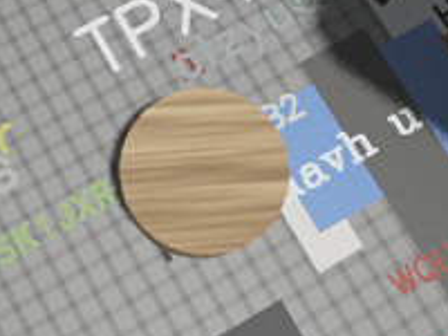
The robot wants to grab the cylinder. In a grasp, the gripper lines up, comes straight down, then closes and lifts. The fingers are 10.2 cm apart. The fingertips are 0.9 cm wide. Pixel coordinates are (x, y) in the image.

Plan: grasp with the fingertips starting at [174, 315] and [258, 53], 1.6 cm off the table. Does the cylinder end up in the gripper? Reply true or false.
true
